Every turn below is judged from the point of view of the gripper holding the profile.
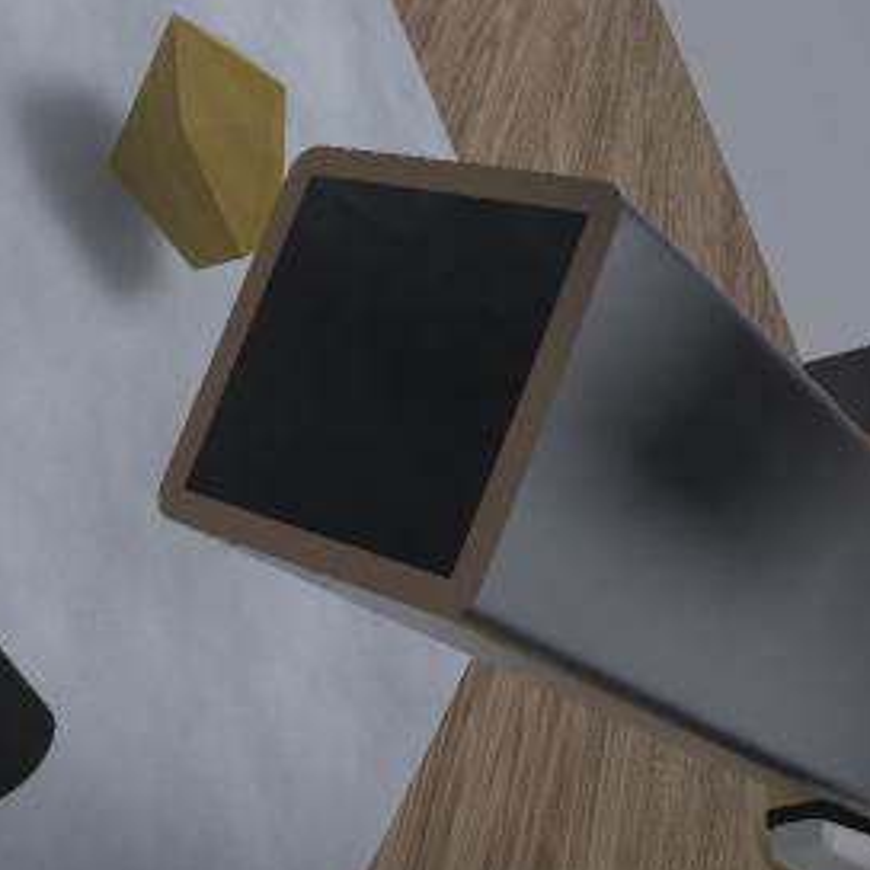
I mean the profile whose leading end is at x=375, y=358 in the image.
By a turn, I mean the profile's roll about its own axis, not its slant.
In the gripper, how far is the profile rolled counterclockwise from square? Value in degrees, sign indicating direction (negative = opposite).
29.3
